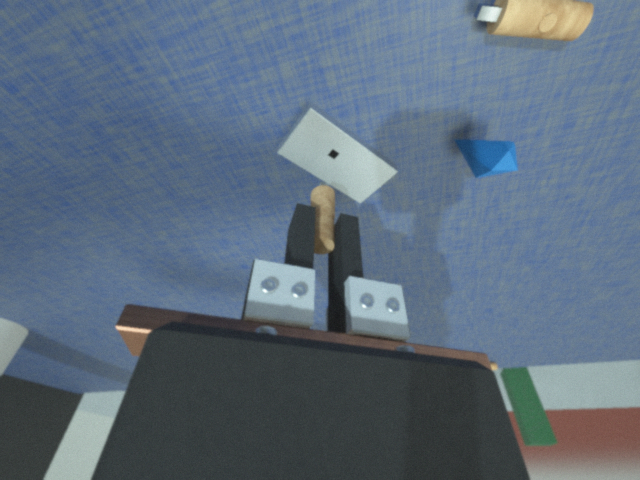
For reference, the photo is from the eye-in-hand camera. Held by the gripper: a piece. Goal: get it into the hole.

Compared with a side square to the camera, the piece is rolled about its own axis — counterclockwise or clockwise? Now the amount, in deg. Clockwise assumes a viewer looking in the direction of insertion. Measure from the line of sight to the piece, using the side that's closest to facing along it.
Unclear from this view: somewhere between 21° clockwise and 14° counterclockwise. A closer look or another angle would help.

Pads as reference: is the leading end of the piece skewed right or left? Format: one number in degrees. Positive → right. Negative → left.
1

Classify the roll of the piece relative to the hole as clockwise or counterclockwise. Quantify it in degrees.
Hard to tell from this view: probably between 10° clockwise and 25° counterclockwise. A closer look or another angle would help.

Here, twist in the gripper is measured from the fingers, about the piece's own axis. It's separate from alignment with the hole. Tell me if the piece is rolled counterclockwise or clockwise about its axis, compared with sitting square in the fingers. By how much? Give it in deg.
Can't tell exactly from this view: somewhere between 20° clockwise and 15° counterclockwise. I'd look again from closer, or from another side.

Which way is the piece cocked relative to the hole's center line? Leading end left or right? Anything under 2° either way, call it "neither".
neither

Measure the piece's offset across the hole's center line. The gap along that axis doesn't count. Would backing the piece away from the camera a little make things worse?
Yes

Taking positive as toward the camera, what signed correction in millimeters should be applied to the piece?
+5 mm
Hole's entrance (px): (333,154)
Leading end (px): (323,185)
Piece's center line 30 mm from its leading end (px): (321,238)
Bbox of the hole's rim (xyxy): [327, 148, 339, 159]
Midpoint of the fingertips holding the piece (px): (322,220)
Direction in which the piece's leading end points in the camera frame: [0.03, -0.77, 0.64]
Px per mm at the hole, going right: 2.2
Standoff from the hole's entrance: 15 mm
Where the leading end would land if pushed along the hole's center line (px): (323,164)
